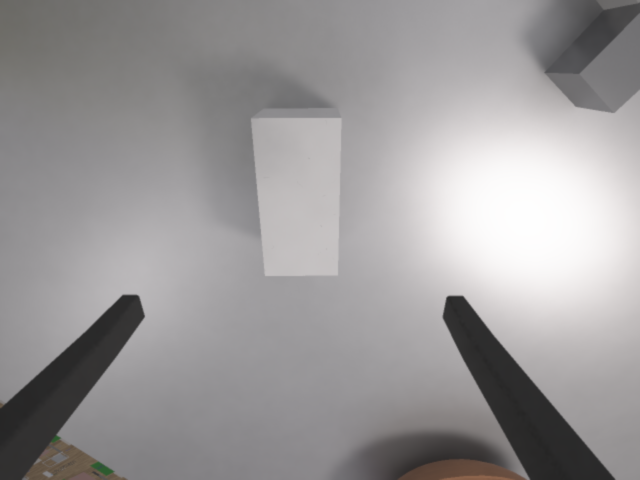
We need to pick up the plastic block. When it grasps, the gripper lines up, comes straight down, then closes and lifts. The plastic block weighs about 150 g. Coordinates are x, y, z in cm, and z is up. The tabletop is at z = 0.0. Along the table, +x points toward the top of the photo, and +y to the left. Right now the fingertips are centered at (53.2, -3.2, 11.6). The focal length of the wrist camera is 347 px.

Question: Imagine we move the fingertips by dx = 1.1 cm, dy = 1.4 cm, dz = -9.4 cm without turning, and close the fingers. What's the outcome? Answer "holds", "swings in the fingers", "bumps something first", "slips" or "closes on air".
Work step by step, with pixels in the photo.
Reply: Open fingertips: (188, 192) and (372, 192)
Their height above the table: 2.1 cm
Way in: clear.
The fingers overlap it by 2.1 cm from their tips.
Width at the pads: 4.3 cm
Once gripped, the pads press on it head-on.
Weight: about 150 g
Center of mass: (301, 192), 0.2 cm horizontally from the middle of where it's gripped
The pads can hold that.
Answer: holds
